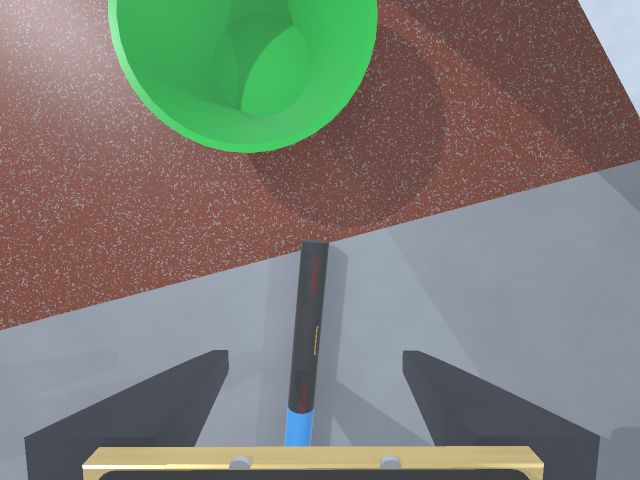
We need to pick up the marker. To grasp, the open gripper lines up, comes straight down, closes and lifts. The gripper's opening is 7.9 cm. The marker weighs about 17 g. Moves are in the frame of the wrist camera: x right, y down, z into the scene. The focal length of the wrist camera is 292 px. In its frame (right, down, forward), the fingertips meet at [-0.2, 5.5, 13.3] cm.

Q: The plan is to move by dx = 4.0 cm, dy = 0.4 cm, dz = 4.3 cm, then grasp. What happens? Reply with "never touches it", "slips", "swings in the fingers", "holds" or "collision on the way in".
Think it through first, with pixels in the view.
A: Open fingertips: [318, 338] and [449, 338]
Their height above the table: 0.6 cm
Way in: a finger hits the marker at [310, 338].
Answer: collision on the way in

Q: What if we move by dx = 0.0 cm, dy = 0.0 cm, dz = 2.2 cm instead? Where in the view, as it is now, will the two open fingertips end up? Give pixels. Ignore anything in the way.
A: [241, 343] and [390, 343]

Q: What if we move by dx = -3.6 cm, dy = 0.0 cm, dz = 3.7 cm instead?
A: [185, 333] and [321, 334]

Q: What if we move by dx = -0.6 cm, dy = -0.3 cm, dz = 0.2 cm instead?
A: [217, 351] and [389, 352]

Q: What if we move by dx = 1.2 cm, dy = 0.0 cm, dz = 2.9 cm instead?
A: [267, 338] and [409, 338]
